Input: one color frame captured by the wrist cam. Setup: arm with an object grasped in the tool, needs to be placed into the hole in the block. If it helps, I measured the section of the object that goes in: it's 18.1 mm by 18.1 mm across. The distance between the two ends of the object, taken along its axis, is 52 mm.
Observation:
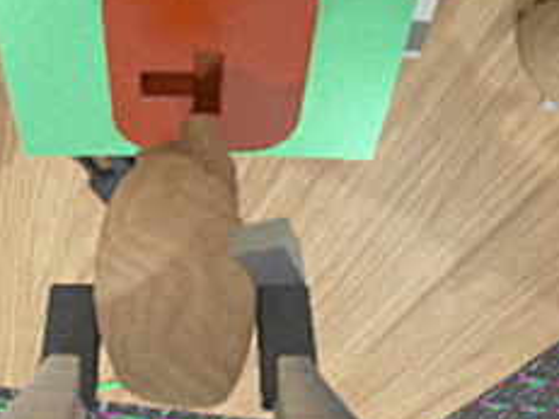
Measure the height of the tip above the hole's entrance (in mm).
24 mm
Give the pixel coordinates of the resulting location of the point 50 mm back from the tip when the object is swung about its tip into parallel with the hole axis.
(181, 365)
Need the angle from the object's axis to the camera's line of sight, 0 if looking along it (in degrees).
52°
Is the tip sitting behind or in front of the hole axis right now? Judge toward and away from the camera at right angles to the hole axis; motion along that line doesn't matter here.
in front
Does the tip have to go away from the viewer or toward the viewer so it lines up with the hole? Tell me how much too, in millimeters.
away, 2 mm
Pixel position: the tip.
(181, 148)
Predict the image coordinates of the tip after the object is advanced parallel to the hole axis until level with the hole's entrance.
(181, 78)
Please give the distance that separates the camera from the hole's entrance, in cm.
15.7 cm
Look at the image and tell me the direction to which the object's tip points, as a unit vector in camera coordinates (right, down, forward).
[0.03, -0.90, 0.42]
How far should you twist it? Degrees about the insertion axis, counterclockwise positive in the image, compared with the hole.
-23
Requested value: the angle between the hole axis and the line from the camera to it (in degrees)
39°
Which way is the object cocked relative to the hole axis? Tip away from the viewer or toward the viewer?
toward
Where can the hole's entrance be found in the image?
(181, 86)
